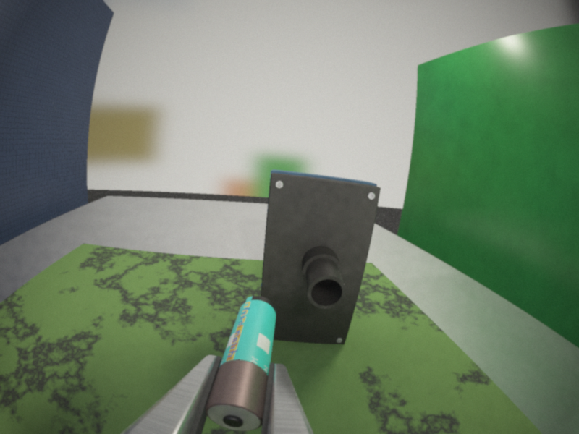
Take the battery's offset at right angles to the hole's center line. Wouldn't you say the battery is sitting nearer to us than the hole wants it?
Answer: Yes
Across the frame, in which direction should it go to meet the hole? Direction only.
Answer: right
